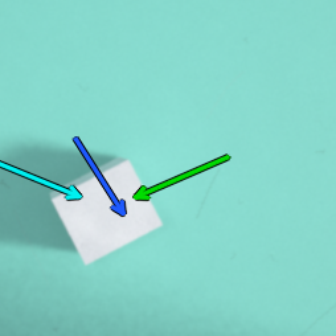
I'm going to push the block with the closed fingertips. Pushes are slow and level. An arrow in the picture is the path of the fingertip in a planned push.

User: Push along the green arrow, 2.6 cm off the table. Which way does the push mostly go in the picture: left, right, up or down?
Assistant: left

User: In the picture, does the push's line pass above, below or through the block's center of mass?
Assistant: Through it

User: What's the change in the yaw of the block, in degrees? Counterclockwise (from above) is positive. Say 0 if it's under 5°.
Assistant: 0
